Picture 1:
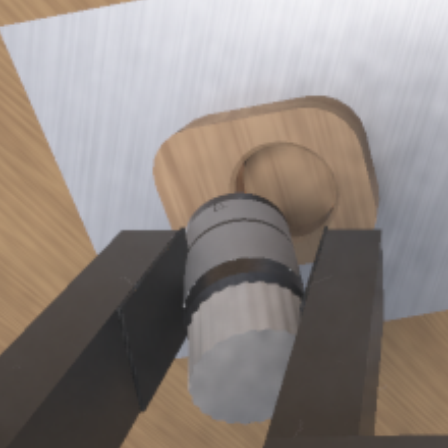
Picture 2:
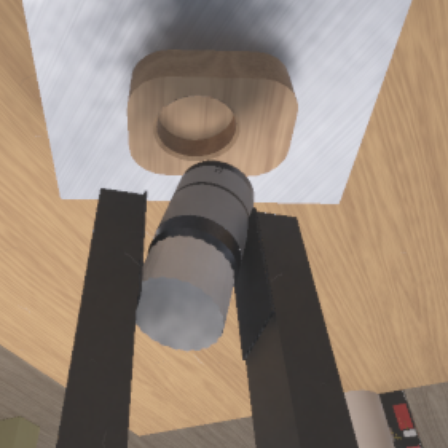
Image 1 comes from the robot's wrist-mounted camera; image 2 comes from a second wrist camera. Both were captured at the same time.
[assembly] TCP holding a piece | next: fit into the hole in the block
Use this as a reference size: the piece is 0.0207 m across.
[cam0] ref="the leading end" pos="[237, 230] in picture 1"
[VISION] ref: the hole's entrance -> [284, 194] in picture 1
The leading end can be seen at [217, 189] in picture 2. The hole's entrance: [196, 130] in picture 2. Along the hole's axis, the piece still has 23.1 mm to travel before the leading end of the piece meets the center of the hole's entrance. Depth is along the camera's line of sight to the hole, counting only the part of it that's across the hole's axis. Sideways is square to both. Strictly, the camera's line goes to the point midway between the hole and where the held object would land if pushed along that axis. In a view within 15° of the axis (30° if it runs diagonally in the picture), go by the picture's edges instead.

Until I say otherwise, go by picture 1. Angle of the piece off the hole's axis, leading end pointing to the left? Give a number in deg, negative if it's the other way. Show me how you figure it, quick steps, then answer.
Leading end at [237, 230]
30 mm back along its center line: [249, 320]
If it were straight, that would be at [189, 303]
The difference has a component of 60.2 px to the right
At about 6.0 px/mm, that's 60.2 / 6.0 = 10.0 mm
Its back end leans asin(10.0 / 30) = 19° that way, so its leading end points to the left
Final answer: 19

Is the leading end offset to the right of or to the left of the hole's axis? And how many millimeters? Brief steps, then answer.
Leading end at [237, 230], hole at [284, 194]
Gap along the axis ≈ 23.1 mm
Pushed straight in, it lands at [262, 193]
Its miss has a component of 19.5 px to the left
Scale that way ≈ 4.15 px/mm
Offset = 19.5 / 4.15 = 4.7 mm
Final answer: 4.7 mm left

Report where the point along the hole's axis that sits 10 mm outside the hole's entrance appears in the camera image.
[276, 209]

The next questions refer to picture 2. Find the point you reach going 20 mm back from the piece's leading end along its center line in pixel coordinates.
[201, 236]

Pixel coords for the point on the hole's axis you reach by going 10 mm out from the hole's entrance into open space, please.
[197, 152]

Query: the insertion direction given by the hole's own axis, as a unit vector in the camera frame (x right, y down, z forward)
[0.00, -0.63, 0.78]

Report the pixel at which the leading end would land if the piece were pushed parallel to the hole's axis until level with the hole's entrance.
[213, 133]
